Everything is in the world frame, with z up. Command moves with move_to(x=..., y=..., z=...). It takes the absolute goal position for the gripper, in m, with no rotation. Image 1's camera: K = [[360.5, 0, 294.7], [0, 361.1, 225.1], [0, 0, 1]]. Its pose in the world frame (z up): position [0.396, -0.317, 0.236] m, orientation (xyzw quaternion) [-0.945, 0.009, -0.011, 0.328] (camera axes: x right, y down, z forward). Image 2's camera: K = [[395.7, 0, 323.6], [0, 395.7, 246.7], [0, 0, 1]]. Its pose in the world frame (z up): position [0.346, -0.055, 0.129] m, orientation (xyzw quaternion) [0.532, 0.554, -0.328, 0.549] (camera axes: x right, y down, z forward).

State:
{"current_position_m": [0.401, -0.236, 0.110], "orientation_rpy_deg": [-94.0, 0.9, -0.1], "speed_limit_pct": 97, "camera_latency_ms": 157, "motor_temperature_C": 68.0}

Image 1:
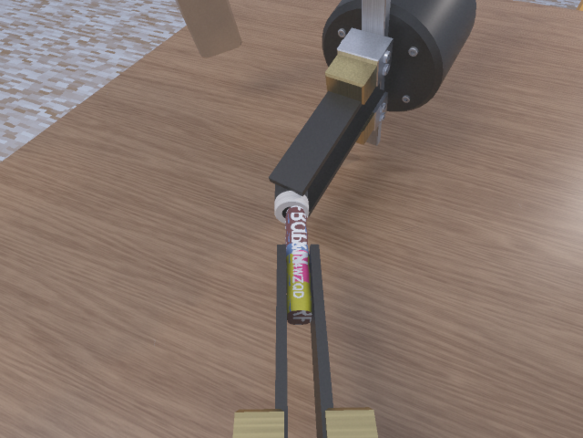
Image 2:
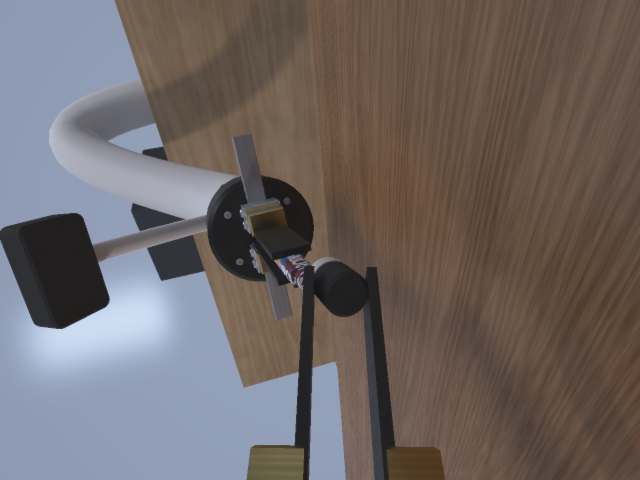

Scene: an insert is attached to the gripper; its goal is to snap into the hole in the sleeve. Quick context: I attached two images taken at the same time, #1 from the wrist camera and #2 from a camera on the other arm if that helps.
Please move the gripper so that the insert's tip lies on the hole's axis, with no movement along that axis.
move_to(x=0.399, y=-0.236, z=0.103)

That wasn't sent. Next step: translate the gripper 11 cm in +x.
move_to(x=0.511, y=-0.236, z=0.110)

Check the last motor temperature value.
68.0 C
